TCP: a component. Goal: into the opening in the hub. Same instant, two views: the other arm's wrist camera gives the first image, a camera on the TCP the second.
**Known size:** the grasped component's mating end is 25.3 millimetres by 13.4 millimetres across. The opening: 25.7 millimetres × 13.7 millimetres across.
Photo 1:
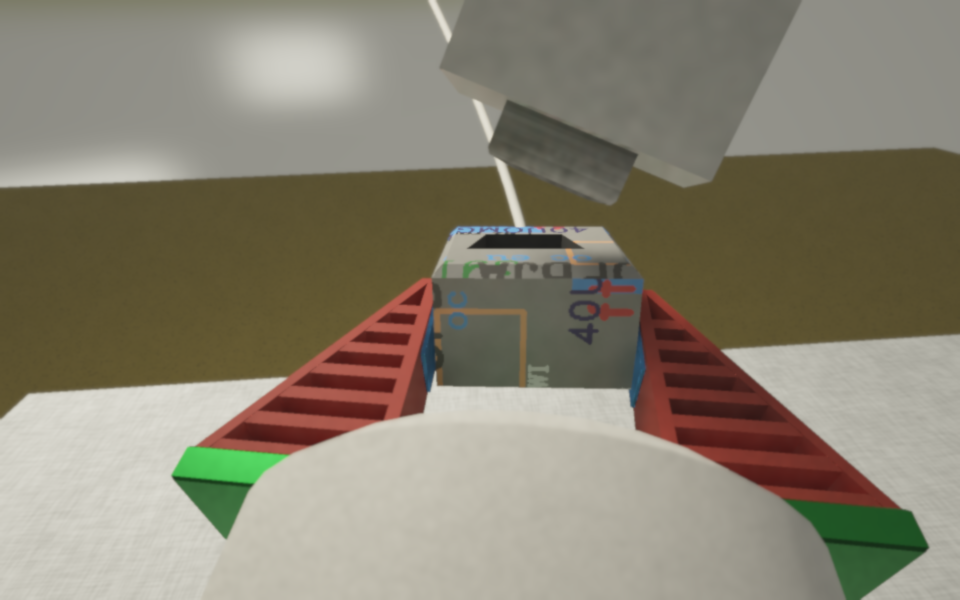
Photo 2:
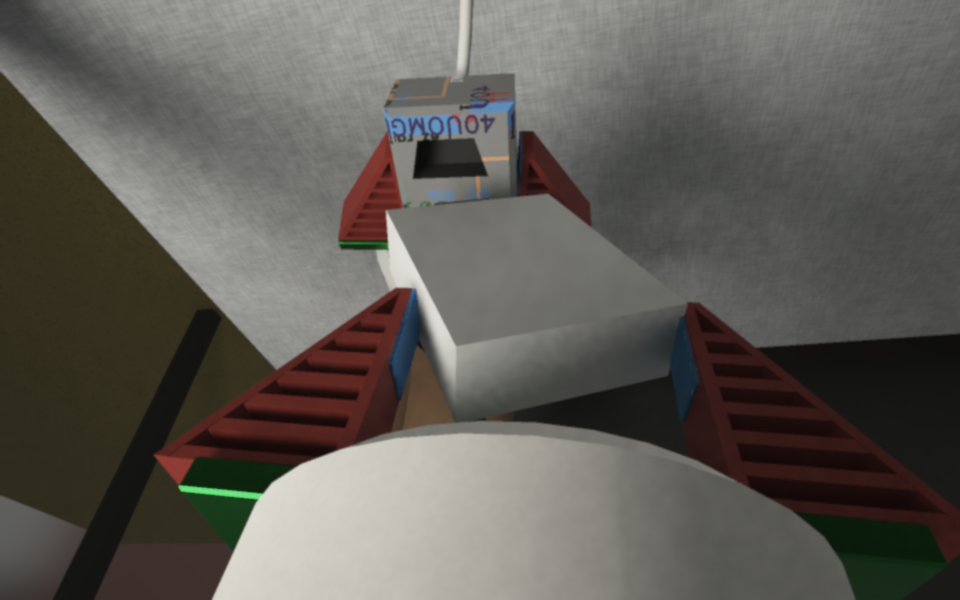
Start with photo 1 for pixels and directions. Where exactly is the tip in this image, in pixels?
[549, 181]

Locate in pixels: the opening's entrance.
[524, 241]

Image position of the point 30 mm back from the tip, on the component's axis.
[617, 26]

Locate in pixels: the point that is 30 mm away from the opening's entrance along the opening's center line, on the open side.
[527, 100]

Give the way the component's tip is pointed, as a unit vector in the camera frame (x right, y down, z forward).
[-0.39, 0.90, 0.20]

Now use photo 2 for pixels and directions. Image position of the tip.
[460, 219]

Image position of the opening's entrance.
[447, 158]

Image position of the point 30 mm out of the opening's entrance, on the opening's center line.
[437, 209]

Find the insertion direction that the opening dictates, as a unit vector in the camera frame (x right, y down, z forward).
[0.05, -0.68, 0.73]

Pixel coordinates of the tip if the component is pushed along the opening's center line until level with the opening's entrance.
[464, 194]

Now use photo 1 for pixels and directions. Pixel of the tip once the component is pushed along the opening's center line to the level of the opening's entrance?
[546, 257]

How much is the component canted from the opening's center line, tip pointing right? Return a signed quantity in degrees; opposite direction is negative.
-22.5

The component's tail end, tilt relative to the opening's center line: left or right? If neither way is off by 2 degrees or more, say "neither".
right

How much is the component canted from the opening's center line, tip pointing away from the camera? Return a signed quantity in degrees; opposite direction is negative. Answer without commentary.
-10.6

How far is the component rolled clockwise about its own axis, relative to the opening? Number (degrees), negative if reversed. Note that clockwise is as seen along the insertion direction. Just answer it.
7.3

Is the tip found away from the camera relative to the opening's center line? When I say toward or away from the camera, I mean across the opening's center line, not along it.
no

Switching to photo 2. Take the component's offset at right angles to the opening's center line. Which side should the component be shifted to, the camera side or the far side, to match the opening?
The camera side, 12.0 mm.

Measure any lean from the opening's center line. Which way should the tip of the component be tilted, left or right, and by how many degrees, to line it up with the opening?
Right, 20.0 degrees
